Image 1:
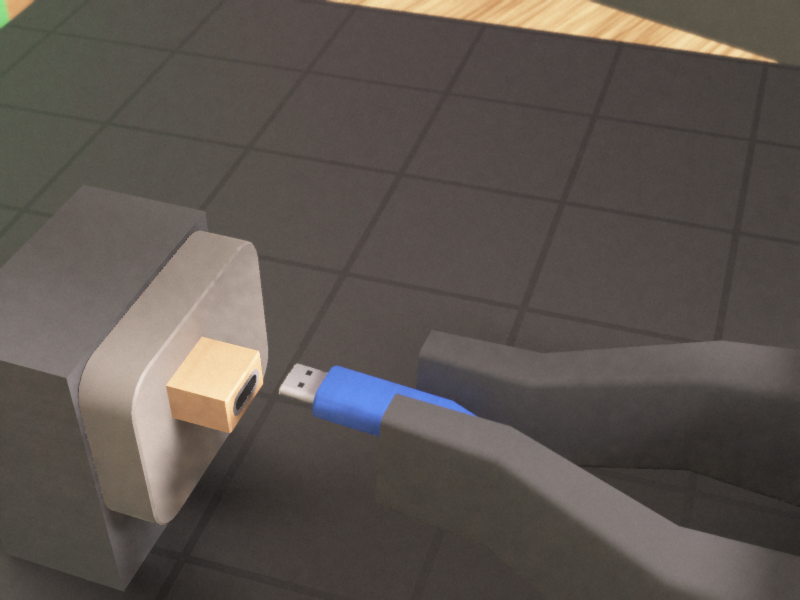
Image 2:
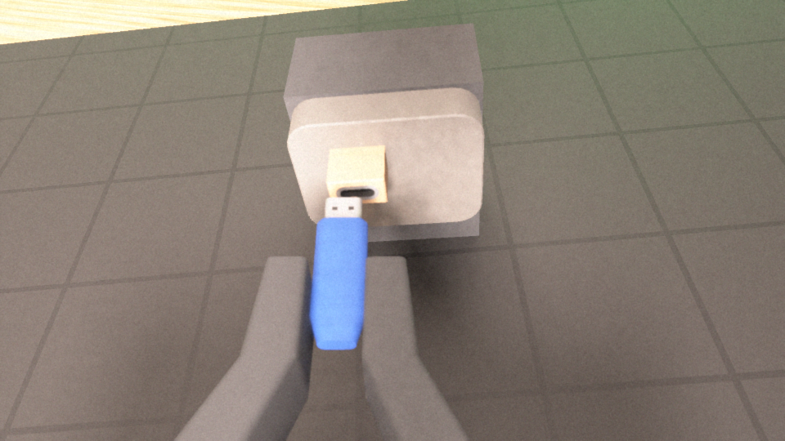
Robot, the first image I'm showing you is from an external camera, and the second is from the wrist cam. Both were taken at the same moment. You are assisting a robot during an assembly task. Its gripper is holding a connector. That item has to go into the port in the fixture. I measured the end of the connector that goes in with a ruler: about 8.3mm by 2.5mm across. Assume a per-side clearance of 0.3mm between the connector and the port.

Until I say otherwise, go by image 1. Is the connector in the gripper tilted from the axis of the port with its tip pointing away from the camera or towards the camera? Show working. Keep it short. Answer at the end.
If it were straight, the connector would be seen about 70° from end-on
It's seen about 74° from end-on
Its tail end leans 74 - 70 = 4° away from the camera, so its tip points towards the camera
Answer: Towards
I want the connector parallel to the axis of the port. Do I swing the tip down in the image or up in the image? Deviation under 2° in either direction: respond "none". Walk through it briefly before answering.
Tip at (287, 379)
10 mm back along its center line: (339, 394)
If it were straight, that would be at (338, 392)
The difference has a component of 2.7 px down in the image
At about 5.62 px/mm, that's 2.7 / 5.62 = 0.5 mm
Its tail end leans asin(0.5 / 10) = 3° that way, so its tip points up in the image
Answer: Down
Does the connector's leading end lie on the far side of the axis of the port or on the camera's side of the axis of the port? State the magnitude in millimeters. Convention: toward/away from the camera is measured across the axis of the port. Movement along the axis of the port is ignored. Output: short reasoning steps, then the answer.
Image 1: tip at (287, 379), port at (246, 392)
Image 2: tip at (343, 200), port at (357, 193)
Let g be the gap along the axis, d the offset away from image 1's camera, and s the offset downward in image 1
s ≈ -4.3 mm
In image 1 it looks 6.6 mm out along the axis: 0.93 g + 0.37 d = 6.6
In image 2 it looks -3.0 mm across the axis (right is positive): 0.79 d - 0.61 s = -3.0
Solving: g = 9.9 mm, d = -7.1 mm
Answer: Camera's side, 7.1 mm
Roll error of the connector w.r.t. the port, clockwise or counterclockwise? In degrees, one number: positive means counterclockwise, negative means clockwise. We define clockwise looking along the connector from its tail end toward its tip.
-5
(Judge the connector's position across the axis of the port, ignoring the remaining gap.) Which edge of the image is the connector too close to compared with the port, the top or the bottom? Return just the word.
top
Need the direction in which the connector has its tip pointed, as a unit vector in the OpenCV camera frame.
[-0.94, -0.27, 0.21]
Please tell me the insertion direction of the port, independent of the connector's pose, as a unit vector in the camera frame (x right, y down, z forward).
[-0.94, -0.22, 0.27]
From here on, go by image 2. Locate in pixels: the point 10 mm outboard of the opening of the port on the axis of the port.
(355, 223)
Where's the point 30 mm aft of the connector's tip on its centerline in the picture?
(338, 318)
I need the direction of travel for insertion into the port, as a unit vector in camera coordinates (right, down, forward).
[0.00, -0.75, 0.66]
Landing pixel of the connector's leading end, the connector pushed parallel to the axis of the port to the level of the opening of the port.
(346, 170)
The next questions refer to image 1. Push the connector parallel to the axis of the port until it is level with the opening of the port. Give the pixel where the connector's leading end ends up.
(238, 366)
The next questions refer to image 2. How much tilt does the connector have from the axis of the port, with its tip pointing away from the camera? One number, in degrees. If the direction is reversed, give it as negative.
-4
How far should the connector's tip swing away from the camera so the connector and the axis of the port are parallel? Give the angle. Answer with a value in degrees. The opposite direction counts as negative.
4
